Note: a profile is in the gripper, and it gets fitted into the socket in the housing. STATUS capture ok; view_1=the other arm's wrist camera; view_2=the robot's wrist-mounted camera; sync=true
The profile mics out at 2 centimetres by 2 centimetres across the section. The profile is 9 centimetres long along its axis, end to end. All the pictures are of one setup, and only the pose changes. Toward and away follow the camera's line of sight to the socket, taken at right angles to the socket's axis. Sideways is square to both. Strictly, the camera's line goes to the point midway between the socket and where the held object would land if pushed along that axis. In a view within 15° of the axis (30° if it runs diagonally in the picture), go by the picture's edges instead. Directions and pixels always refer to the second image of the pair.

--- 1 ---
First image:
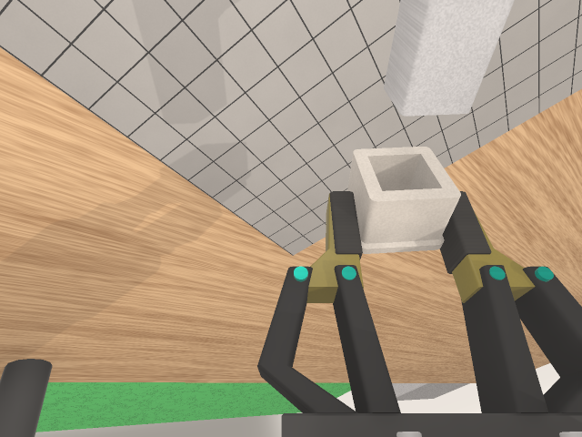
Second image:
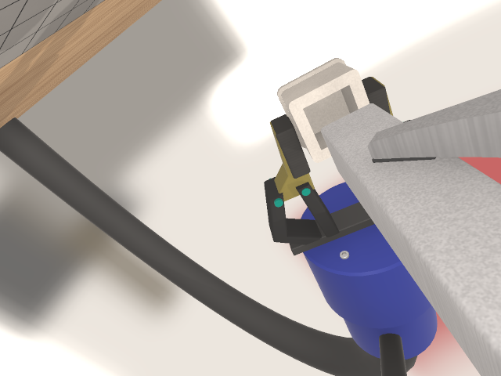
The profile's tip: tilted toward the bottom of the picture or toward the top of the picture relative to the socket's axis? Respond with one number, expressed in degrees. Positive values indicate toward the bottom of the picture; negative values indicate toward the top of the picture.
0
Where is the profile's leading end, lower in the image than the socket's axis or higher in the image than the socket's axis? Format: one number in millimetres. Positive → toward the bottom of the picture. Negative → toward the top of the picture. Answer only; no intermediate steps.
0
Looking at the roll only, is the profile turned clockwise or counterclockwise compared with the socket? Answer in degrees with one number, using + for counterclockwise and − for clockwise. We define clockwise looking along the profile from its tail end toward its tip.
0
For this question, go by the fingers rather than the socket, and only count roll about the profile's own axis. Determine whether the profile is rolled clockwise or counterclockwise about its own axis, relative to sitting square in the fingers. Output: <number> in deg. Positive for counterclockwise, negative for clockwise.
0

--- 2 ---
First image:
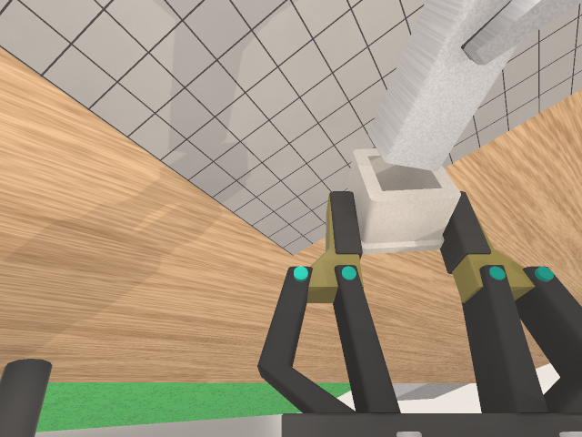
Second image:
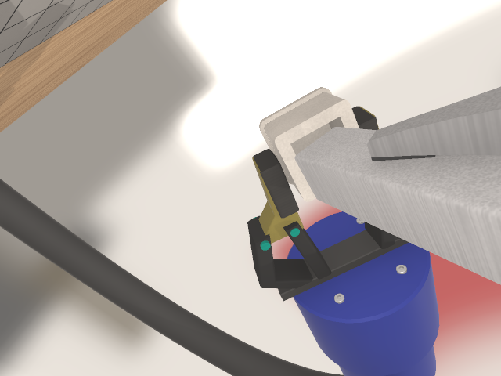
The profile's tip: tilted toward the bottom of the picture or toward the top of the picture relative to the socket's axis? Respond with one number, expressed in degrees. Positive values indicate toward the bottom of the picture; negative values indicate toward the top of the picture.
9
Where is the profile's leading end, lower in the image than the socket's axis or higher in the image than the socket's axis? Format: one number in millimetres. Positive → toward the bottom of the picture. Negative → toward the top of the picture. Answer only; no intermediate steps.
1
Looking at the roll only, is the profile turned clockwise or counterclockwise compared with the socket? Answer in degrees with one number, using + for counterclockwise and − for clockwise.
2
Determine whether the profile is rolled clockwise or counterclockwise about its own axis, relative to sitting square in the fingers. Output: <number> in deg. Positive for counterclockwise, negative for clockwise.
1

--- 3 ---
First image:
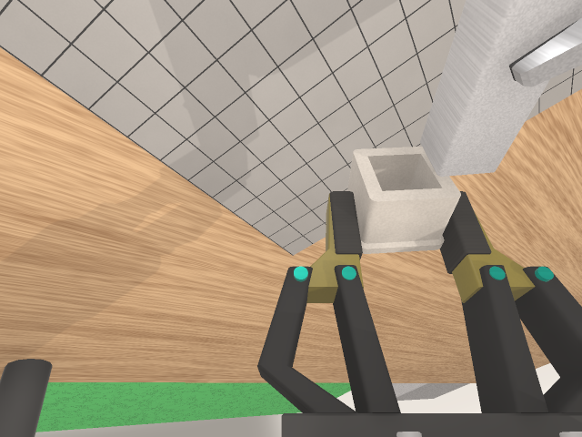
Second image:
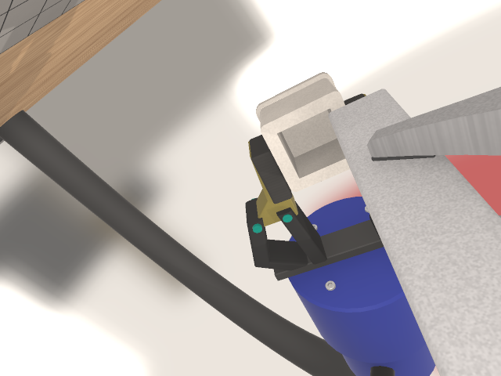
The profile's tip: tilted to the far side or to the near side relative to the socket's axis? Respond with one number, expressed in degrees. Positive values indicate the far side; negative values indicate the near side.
-6
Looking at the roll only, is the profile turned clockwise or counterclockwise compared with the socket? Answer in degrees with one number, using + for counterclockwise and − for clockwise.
0
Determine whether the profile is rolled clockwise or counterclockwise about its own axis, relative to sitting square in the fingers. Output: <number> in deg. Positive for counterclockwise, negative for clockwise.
0

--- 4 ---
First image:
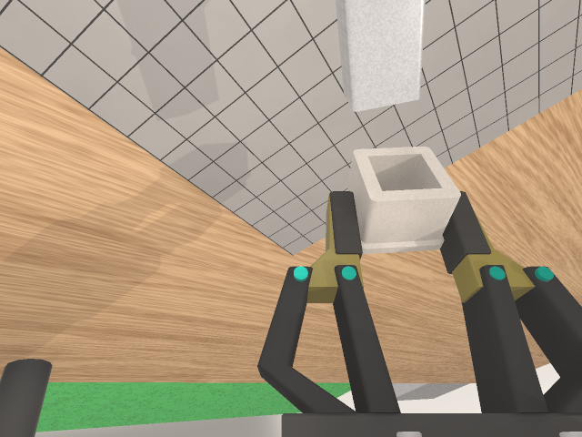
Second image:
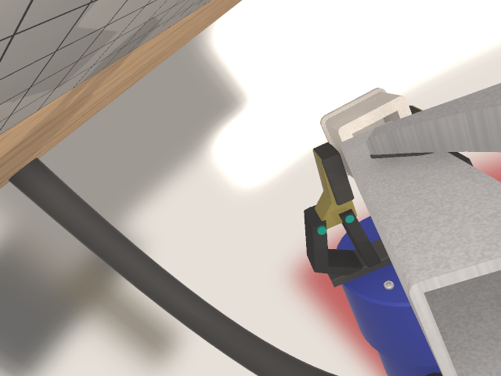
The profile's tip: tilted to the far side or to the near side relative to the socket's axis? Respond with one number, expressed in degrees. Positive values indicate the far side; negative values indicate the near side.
11
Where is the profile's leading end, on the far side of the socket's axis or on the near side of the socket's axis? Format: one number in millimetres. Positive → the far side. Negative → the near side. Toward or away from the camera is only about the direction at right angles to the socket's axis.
-12
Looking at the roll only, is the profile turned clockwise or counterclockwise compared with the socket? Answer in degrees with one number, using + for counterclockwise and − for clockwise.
-1
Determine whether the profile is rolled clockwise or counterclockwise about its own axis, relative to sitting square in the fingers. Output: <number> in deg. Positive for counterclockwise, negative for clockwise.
0

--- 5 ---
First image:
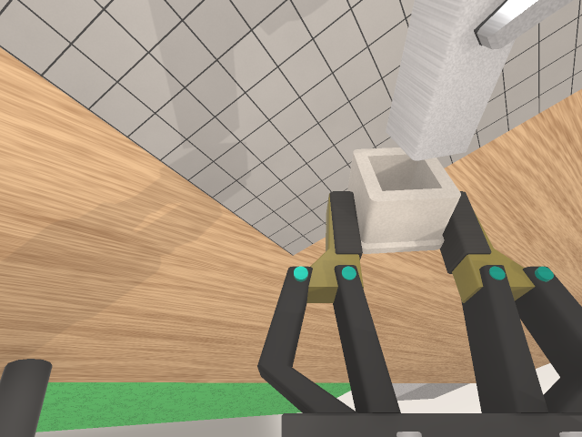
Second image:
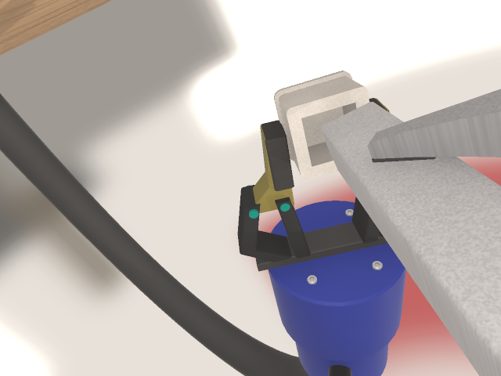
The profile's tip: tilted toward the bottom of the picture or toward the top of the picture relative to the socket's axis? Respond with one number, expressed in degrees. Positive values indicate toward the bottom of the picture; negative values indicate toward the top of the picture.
0
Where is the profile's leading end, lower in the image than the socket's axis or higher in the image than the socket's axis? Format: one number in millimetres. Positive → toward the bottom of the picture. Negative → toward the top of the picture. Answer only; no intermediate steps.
-3
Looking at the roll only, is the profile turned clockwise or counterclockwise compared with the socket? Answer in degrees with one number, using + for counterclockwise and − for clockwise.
11
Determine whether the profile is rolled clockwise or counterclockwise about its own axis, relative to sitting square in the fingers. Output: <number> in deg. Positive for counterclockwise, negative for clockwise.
0

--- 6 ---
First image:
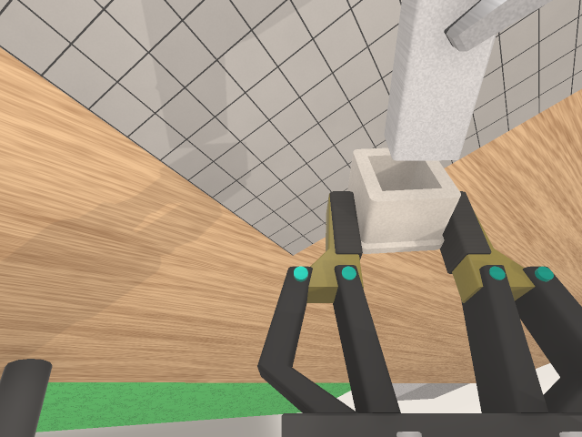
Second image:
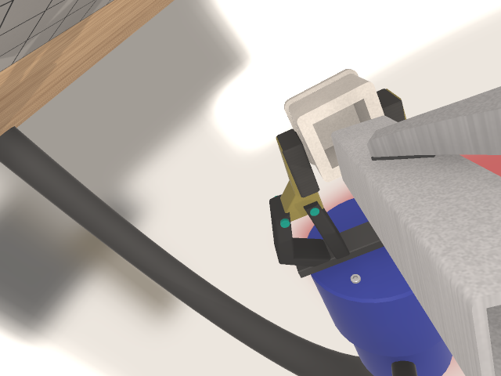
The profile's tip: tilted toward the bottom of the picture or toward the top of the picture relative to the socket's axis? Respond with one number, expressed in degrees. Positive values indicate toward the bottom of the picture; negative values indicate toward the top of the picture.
5
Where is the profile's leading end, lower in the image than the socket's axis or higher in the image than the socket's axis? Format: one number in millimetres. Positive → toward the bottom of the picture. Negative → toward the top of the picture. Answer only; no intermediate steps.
2
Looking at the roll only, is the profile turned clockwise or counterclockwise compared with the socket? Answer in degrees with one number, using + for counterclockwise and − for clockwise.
-8
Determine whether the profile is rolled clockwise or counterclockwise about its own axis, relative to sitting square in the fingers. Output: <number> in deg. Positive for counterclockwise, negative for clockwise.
-8
